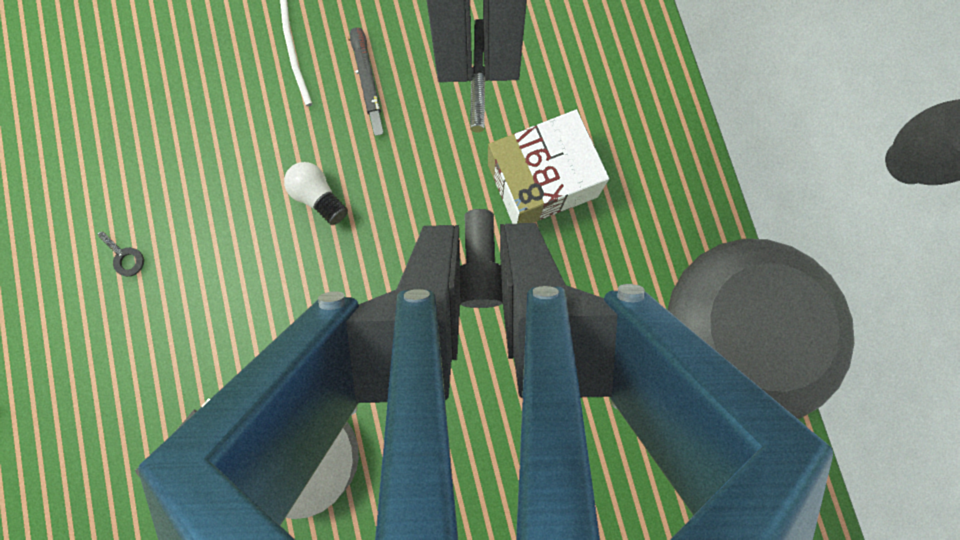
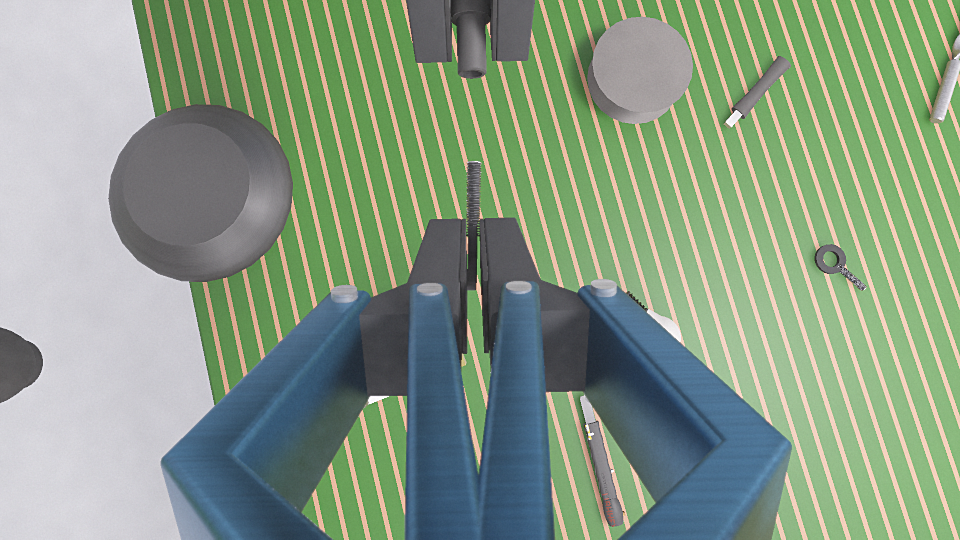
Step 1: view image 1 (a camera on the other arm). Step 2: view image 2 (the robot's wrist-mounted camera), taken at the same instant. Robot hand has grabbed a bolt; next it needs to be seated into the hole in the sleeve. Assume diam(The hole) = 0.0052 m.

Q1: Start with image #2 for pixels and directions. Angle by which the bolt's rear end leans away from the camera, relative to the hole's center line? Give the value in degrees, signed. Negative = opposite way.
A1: 3
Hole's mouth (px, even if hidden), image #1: x=479, y=213
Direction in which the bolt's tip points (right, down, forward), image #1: [-0.02, 0.95, -0.31]
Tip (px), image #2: x=474, y=162
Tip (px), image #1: x=477, y=128
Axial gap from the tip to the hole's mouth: 23.5 mm
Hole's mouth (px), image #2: x=472, y=74
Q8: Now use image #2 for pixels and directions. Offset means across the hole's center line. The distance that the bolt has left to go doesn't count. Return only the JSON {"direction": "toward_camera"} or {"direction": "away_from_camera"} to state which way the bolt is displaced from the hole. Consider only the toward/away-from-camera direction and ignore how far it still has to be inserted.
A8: {"direction": "toward_camera"}
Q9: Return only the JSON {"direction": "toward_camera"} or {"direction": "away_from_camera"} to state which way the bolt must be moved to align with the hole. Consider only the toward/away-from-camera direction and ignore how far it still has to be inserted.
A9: {"direction": "away_from_camera"}
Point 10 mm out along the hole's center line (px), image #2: x=473, y=112
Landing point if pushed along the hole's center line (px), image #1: x=479, y=211
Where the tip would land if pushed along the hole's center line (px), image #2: x=472, y=72
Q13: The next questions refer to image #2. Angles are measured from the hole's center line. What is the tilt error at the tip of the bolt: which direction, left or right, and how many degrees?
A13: Right, 2°
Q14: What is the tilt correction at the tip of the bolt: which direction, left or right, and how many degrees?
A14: Left, 2°
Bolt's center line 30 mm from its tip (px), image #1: x=479, y=35
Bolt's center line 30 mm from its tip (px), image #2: x=472, y=278
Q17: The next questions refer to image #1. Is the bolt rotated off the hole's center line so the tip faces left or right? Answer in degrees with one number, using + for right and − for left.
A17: -2
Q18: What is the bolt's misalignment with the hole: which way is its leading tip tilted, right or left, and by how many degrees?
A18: Left, 2 degrees
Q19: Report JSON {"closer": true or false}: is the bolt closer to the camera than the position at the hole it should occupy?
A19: {"closer": true}
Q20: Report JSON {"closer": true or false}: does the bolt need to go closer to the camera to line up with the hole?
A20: {"closer": false}
